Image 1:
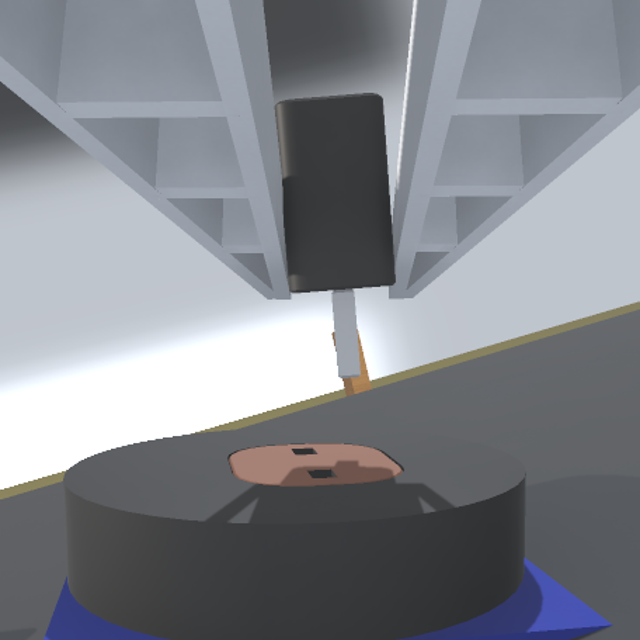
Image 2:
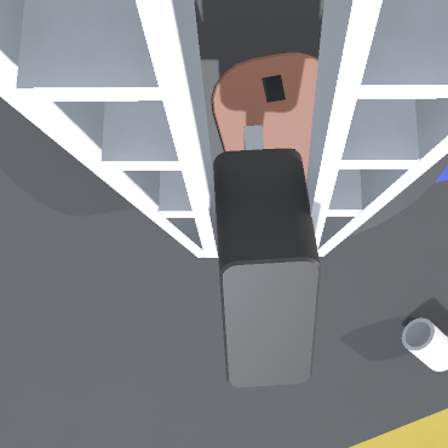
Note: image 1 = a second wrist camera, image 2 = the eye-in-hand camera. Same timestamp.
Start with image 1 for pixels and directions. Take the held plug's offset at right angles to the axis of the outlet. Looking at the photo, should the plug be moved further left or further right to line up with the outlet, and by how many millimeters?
Further left, 7.1 mm
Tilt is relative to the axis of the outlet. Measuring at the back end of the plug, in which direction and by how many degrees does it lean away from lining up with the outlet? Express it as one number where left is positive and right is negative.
+4.1°
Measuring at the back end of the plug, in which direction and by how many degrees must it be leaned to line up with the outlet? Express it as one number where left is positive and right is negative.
-4.1°
